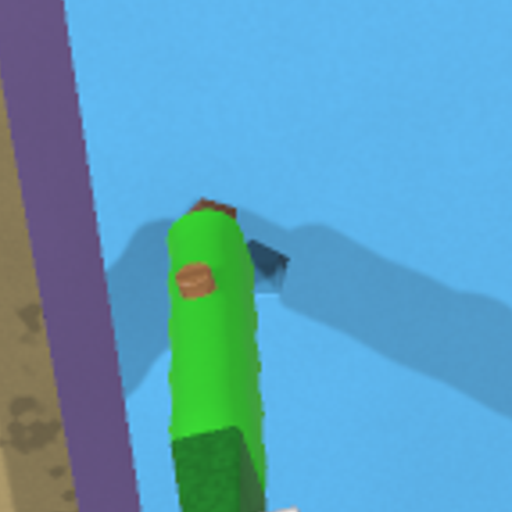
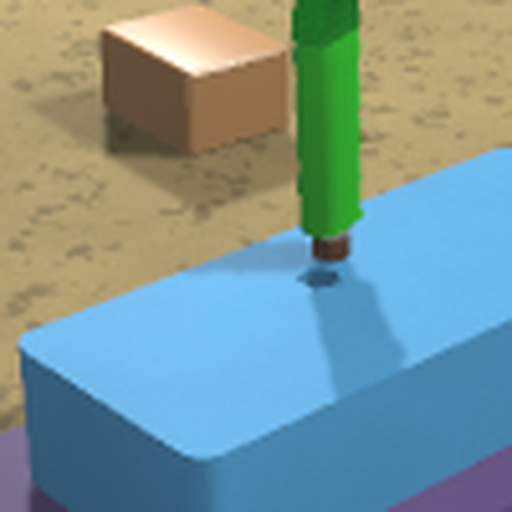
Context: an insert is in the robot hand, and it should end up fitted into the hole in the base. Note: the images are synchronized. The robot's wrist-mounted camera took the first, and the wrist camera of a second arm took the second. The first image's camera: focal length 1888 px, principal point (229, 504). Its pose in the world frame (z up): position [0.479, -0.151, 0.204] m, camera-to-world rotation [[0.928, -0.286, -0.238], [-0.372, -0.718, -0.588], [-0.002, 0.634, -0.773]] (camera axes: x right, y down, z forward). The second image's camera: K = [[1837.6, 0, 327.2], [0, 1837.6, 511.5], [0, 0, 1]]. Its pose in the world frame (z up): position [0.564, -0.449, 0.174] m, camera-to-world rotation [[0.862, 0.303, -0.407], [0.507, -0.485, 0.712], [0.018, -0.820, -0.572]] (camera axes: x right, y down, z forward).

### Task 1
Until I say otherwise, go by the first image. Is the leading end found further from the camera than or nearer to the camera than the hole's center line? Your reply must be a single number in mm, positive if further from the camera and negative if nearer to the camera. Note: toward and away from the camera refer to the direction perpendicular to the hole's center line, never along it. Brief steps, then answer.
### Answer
The first image: leading end at (209, 221), hole at (255, 270)
The second image: leading end at (331, 254), hole at (318, 277)
Let g be the gap along the axis, d the offset away from the first image's camera, and s the offset to the right in the first image
s ≈ -4.3 mm
In the first image it looks -4.7 mm out along the axis: 0.53 g + 0.84 d + 0.02 s = -4.7
In the second image it looks 3.5 mm out along the axis: 0.89 g - 0.29 d - 0.37 s = 3.5
Solving: g = 0.3 mm, d = -5.7 mm
So: -5.7
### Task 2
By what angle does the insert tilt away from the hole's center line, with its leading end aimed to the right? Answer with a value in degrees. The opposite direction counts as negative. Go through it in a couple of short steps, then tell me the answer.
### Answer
Leading end at (209, 221)
30 mm back along its center line: (218, 432)
If it were straight, that would be at (205, 411)
The difference has a component of 12.0 px to the right
At about 12.13 px/mm, that's 12.0 / 12.13 = 1.0 mm
Its back end leans asin(1.0 / 30) = 2° that way, so its leading end points to the left
So: -2
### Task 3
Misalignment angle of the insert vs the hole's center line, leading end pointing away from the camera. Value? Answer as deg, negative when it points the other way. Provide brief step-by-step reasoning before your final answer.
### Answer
Leading end at (209, 221)
30 mm back along its center line: (218, 432)
If it were straight, that would be at (205, 411)
The difference has a component of 22.5 px further from the camera
At about 9.71 px/mm, that's 22.5 / 9.71 = 2.3 mm
Its back end leans asin(2.3 / 30) = 4° that way, so its leading end points nearer to the camera
So: -4
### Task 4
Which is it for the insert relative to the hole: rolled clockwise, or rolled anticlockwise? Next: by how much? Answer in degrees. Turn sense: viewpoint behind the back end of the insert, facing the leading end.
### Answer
10° anticlockwise
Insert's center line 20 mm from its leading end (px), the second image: (328, 131)
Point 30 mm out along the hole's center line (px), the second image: (322, 80)
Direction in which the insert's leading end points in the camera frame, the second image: [0.02, 0.78, 0.63]
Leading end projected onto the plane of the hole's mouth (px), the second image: (331, 256)
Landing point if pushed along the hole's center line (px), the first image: (209, 219)
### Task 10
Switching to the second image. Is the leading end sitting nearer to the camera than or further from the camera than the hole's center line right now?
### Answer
Further
